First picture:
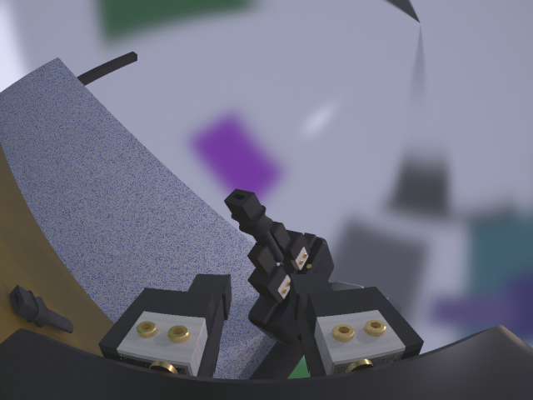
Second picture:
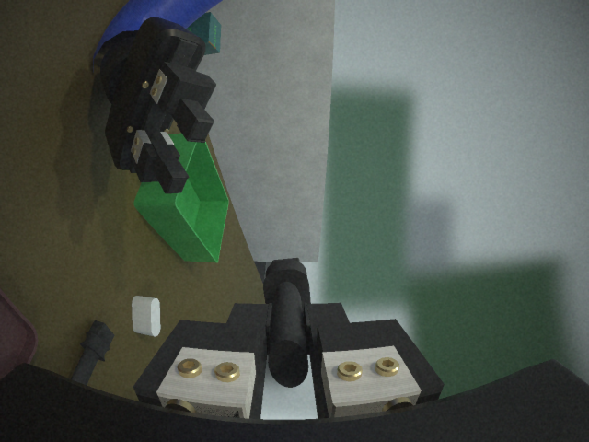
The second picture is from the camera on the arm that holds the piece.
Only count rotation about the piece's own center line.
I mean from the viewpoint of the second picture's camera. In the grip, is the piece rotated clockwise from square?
no
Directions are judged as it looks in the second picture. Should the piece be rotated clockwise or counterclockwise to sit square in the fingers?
clockwise
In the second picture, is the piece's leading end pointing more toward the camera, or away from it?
away
